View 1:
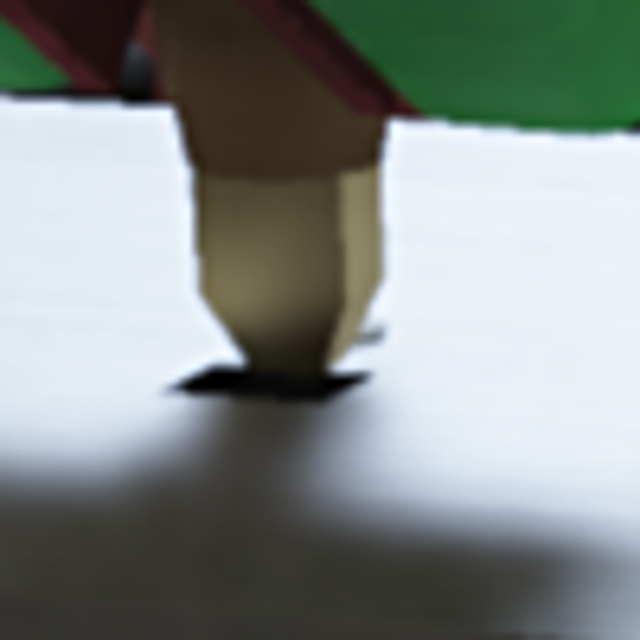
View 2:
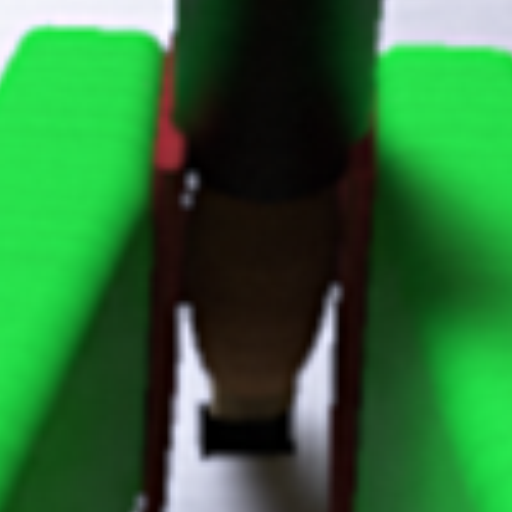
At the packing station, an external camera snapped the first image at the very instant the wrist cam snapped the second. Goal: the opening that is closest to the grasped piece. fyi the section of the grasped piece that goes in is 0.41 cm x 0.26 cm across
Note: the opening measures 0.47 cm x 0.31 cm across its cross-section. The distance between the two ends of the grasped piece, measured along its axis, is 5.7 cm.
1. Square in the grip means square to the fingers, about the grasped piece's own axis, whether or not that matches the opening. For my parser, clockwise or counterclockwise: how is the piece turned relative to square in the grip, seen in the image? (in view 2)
counterclockwise
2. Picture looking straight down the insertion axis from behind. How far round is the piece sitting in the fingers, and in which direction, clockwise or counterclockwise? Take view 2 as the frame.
9° counterclockwise
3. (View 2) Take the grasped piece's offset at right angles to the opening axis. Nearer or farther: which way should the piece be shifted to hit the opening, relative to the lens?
Nearer
